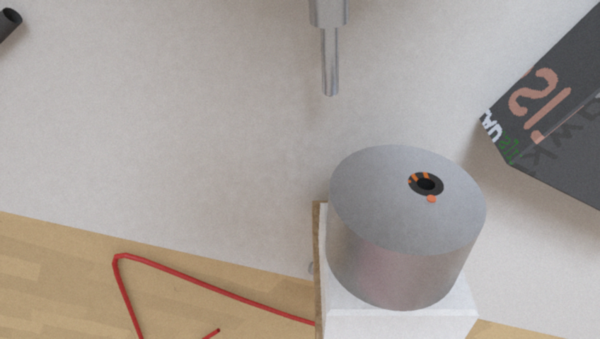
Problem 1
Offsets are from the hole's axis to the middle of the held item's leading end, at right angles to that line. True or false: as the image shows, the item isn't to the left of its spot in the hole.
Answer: False

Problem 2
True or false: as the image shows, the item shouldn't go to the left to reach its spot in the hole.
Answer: True

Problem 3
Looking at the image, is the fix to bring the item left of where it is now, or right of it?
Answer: The fix is to bring it right.

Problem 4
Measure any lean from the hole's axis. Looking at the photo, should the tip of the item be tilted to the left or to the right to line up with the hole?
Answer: To the left.

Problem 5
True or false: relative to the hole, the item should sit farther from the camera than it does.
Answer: False

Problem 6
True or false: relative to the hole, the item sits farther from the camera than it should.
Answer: True

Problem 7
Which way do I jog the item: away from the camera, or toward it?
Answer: toward
